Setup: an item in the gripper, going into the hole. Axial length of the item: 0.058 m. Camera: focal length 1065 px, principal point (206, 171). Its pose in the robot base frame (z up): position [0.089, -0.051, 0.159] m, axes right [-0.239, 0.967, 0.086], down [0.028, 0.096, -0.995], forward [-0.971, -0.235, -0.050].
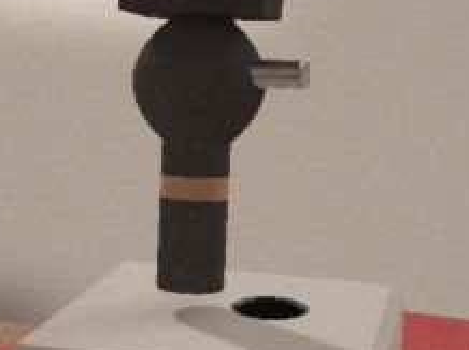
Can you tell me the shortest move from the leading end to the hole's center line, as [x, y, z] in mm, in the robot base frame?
[-2.8, 7.1, 0.6]

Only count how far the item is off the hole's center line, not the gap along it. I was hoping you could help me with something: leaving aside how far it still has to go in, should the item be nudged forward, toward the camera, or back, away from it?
back

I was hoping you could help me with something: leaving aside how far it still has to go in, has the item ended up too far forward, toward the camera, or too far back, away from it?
forward

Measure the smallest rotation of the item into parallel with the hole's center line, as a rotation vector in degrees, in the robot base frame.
[0, 6, 0]

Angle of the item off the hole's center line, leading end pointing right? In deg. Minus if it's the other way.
-1

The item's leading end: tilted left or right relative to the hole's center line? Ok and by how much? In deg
Left, 1°

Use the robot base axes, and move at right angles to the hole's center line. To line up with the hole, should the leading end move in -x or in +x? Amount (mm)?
-x, 2.8 mm

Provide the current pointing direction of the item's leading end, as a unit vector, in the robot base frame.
[-0.03, 0.04, -1.00]

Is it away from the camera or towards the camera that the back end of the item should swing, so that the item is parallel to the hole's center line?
Towards

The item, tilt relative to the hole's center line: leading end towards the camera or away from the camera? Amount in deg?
Towards, 6°
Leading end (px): (190, 288)
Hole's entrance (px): (269, 307)
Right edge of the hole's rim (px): (305, 308)
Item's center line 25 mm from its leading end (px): (201, 19)
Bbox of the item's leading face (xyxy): [156, 282, 224, 295]
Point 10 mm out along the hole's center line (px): (273, 204)
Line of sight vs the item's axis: 80°
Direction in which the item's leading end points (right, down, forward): [-0.04, 1.00, 0.07]
